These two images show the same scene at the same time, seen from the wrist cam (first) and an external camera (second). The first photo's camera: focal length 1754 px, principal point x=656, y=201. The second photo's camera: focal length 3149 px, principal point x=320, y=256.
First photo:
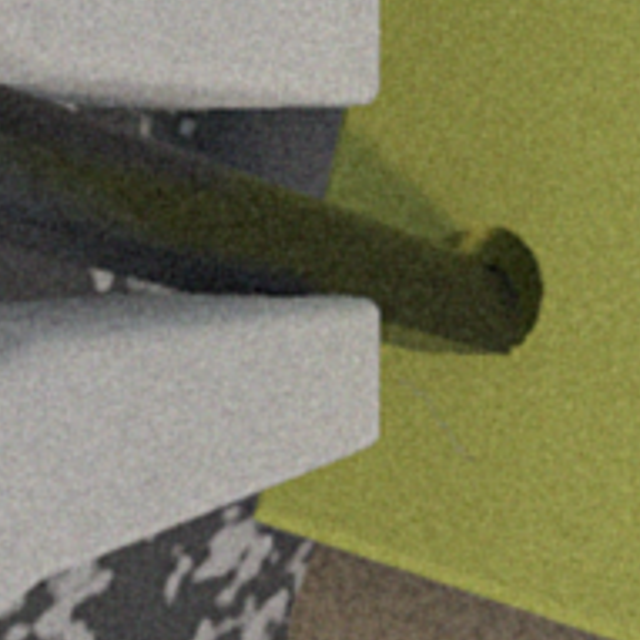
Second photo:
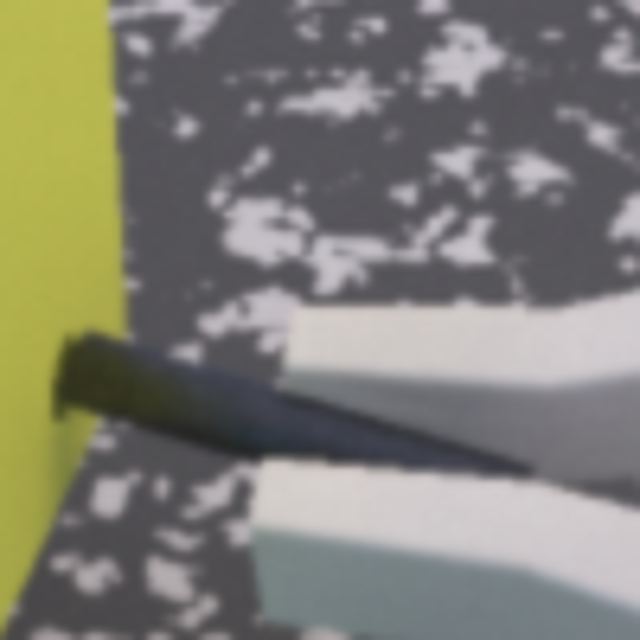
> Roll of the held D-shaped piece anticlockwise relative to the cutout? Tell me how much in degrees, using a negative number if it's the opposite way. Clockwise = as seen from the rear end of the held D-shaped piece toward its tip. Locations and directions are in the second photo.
11
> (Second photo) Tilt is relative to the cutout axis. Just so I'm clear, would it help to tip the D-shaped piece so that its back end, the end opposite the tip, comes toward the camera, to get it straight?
No
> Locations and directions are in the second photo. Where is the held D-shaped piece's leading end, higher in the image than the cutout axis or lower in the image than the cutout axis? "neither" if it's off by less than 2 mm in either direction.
neither
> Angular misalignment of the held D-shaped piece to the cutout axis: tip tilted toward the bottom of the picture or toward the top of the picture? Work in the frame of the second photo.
up
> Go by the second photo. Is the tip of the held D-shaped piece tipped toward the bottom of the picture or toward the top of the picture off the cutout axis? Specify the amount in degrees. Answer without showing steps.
up, 7°
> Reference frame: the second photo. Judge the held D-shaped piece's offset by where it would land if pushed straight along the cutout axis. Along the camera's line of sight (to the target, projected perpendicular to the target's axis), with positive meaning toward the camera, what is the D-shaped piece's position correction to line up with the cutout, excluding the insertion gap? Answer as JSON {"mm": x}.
{"mm": 1}
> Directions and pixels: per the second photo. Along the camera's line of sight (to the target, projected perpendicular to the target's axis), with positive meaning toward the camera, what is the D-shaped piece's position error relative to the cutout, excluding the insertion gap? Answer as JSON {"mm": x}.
{"mm": -1}
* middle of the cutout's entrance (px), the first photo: x=481, y=291
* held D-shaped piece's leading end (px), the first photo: x=467, y=319
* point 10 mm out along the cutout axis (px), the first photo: x=394, y=283
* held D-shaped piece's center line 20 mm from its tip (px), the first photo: x=263, y=258
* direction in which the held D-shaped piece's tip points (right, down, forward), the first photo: [0.42, 0.21, 0.88]
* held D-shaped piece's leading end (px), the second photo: x=79, y=366
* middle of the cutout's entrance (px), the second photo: x=66, y=376
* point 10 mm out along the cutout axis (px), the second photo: x=173, y=395
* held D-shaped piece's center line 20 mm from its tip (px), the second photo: x=285, y=431
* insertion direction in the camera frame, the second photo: [-0.97, -0.16, 0.20]
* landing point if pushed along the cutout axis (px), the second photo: x=72, y=365
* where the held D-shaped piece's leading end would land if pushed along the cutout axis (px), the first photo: x=472, y=319
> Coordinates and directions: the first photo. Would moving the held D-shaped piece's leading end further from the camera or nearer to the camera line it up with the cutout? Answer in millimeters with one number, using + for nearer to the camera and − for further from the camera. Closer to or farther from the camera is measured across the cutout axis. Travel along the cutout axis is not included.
0
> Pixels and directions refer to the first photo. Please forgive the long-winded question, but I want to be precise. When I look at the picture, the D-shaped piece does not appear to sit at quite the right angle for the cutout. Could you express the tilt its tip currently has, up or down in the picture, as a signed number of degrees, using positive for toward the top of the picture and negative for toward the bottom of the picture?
-7°
